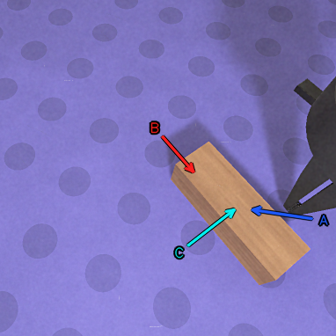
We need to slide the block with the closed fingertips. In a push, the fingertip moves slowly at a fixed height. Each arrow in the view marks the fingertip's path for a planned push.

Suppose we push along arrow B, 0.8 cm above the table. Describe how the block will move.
It slides along with almost no turn.
